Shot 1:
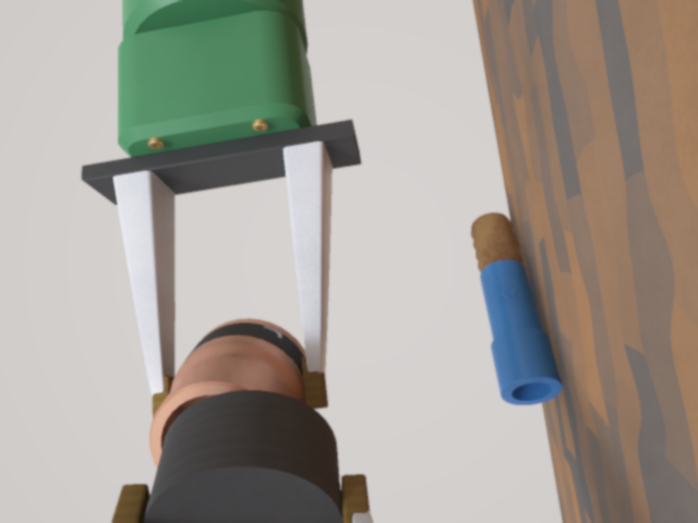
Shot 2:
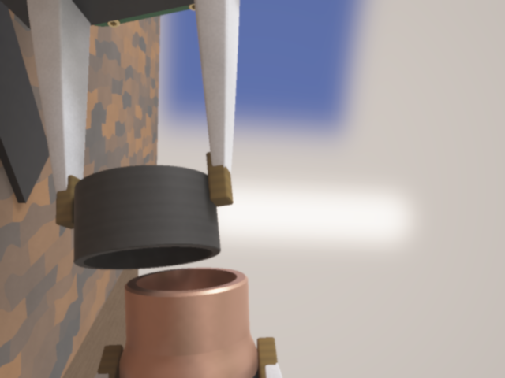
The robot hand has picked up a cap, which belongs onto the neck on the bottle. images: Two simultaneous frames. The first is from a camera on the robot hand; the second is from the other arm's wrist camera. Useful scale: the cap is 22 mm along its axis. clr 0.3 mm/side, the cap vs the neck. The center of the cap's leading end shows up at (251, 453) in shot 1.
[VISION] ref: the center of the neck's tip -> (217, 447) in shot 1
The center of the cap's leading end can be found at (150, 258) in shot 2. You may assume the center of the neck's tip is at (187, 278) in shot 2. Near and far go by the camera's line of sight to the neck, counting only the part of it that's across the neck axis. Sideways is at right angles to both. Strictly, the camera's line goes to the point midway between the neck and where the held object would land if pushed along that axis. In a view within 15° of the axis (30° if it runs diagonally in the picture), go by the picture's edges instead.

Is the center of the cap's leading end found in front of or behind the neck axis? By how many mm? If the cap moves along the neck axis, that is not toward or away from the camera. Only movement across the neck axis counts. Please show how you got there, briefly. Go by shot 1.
Shot 1: leading end at (251, 453), neck at (217, 447)
Shot 2: leading end at (150, 258), neck at (187, 278)
Let g be the gap along the axis, d the offset away from shot 1's camera, and s the offset to the right in shot 1
s ≈ 8.5 mm
In shot 1 it looks -2.0 mm out along the axis: 0.57 g + 0.82 d - 0.04 s = -2.0
In shot 2 it looks 6.5 mm out along the axis: 0.98 g + 0.16 d + 0.13 s = 6.5
Solving: g = 6.6 mm, d = -6.6 mm
So: 6.6 mm in front
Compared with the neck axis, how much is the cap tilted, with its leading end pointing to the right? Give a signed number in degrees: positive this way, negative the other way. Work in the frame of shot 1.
-13
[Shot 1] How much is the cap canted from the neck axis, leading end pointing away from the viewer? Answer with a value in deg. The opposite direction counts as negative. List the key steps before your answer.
Leading end at (251, 453)
10 mm back along its center line: (248, 487)
If it were straight, that would be at (243, 477)
The difference has a component of 8.2 px away from the viewer
At about 3.77 px/mm, that's 8.2 / 3.77 = 2.2 mm
Its tail end leans asin(2.2 / 10) = 13° that way, so its leading end points toward the viewer
So: -13
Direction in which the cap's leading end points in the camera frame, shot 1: [-0.07, -0.51, 0.86]
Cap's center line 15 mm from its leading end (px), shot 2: (148, 210)
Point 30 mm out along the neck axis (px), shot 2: (184, 179)
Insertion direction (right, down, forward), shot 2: [0.03, 1.00, 0.01]
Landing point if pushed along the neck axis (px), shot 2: (151, 280)
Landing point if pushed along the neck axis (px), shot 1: (257, 438)
